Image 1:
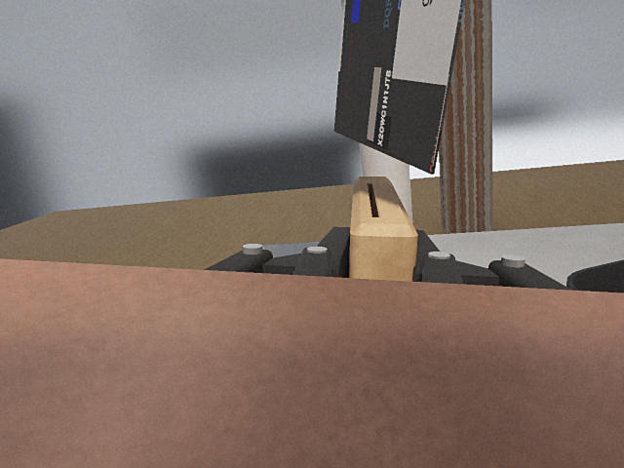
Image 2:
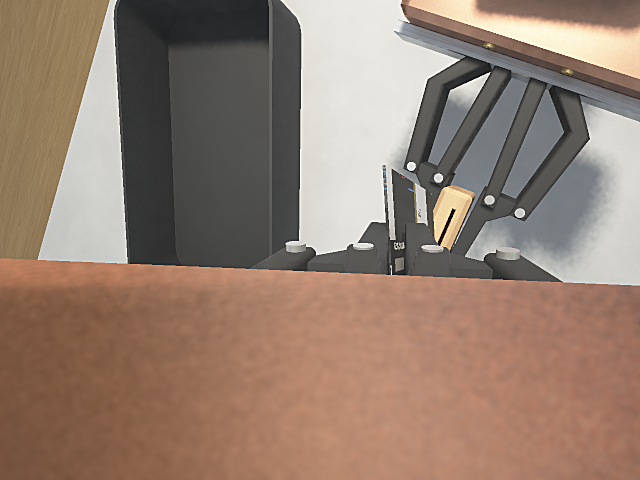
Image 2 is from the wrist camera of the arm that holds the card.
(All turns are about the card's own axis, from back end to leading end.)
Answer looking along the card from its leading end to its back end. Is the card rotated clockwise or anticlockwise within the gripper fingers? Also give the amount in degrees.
5° clockwise

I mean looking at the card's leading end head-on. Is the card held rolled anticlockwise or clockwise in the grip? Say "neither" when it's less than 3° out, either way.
Clockwise

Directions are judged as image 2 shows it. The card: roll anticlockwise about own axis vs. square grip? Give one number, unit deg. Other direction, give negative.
5
